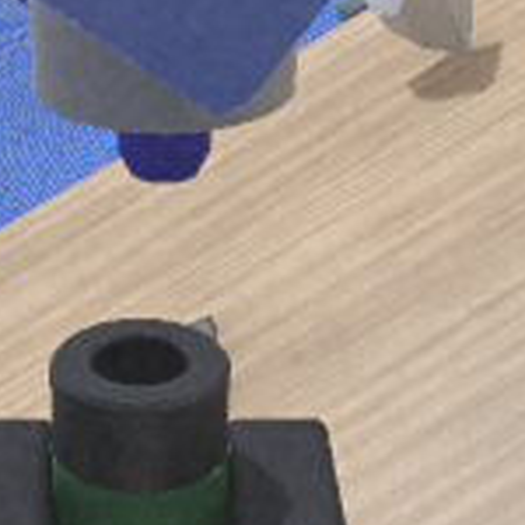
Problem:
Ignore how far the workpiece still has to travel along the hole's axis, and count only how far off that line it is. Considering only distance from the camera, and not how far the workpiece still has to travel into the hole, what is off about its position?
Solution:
It is too close to the camera
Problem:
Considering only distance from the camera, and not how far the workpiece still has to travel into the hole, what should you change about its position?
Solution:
Move it farther from the camera
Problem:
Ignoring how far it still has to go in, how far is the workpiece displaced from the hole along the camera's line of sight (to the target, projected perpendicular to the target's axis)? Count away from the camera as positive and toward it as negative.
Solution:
-3.4 mm
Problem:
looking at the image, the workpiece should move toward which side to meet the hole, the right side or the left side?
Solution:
the left side
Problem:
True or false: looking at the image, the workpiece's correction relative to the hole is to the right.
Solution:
False
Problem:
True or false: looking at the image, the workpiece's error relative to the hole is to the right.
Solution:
True
